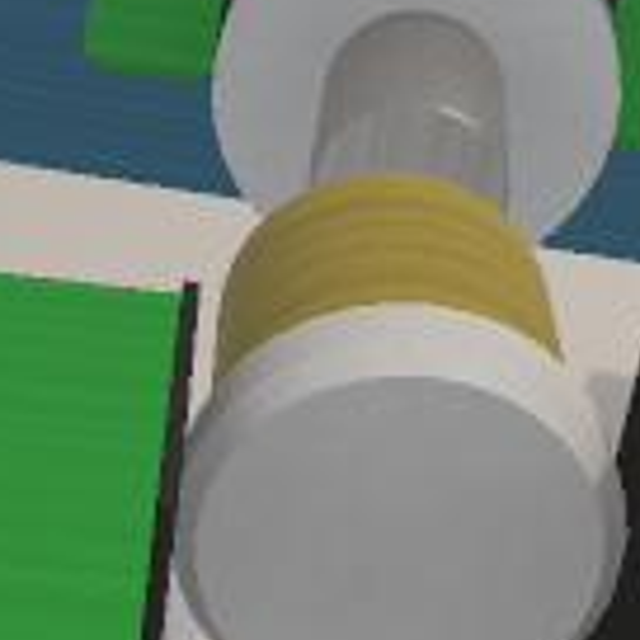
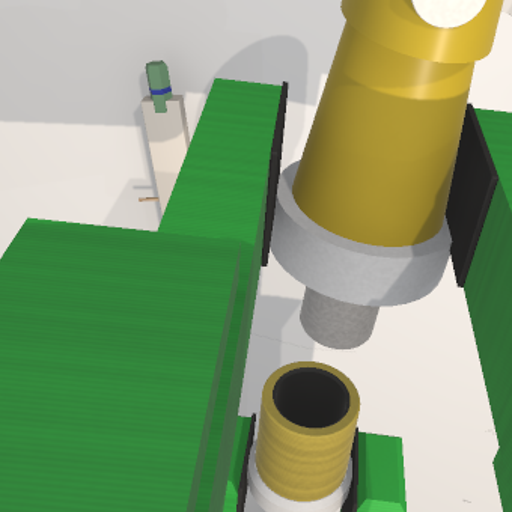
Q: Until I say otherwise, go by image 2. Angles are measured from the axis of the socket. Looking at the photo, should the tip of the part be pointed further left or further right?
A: It should be pointed further right.
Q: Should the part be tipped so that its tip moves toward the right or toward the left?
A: Its tip should move toward the right.
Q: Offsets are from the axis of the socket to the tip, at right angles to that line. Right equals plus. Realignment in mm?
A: -2.5 mm
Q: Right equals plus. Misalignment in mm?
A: 2.5 mm
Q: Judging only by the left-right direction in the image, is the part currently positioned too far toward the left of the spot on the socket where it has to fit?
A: No
